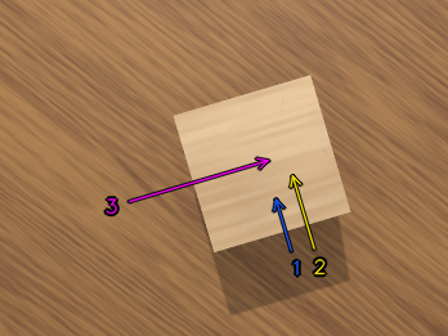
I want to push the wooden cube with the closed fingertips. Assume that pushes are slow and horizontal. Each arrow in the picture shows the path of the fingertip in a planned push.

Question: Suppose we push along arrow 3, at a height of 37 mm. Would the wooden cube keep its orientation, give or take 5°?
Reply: Yes.
